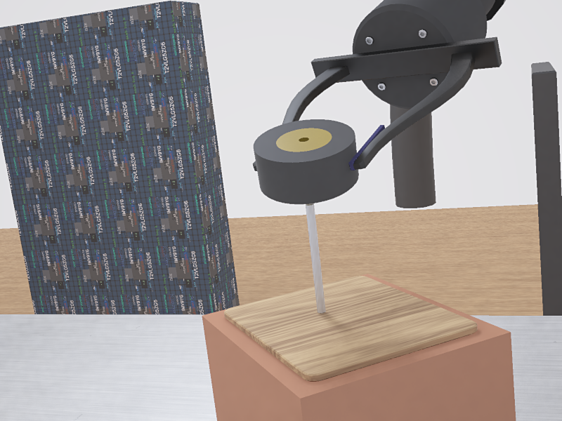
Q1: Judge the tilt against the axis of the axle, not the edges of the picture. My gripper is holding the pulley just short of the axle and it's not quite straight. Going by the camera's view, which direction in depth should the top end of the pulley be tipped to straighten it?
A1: Away from the camera
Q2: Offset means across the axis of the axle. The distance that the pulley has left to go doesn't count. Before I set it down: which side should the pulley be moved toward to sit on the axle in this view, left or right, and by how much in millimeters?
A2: Left, 1.0 millimeters
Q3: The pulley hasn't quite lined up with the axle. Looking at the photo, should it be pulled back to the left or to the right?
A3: It should be pulled back to the left.
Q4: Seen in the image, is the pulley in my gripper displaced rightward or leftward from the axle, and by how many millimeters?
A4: Rightward, 1.0 mm
